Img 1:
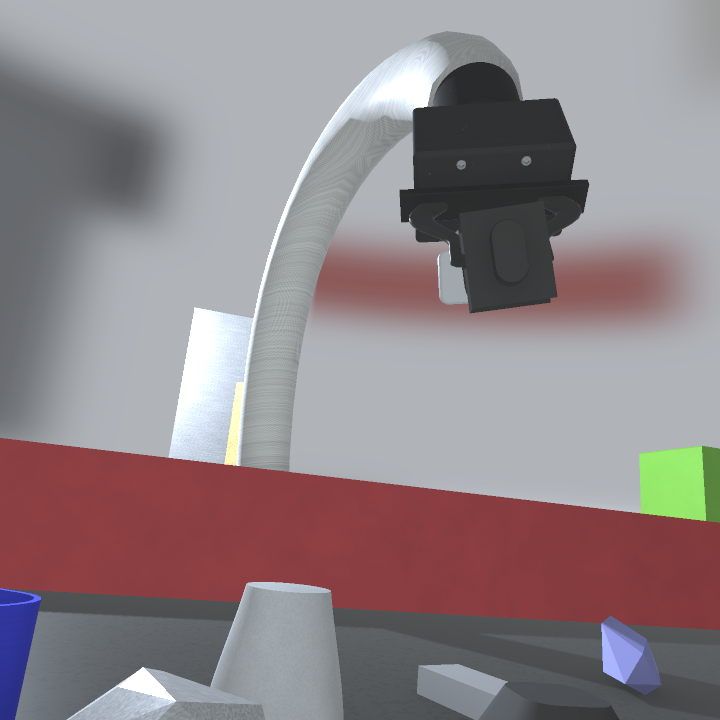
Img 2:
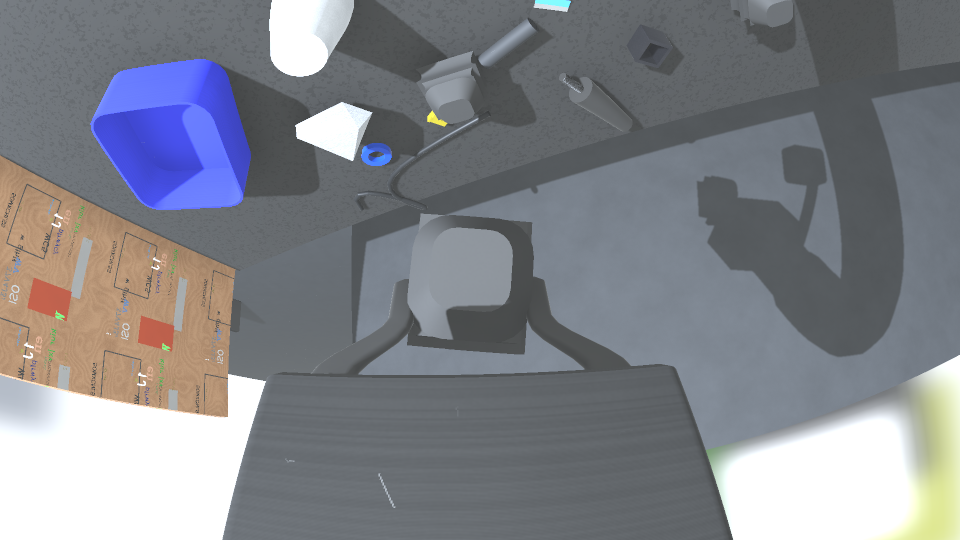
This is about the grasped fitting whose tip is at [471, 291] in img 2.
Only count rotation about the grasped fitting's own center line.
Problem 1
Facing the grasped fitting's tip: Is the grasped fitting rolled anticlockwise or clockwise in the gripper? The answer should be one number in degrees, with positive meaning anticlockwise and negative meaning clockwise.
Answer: 5.8
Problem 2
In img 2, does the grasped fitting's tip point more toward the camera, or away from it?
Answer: Away
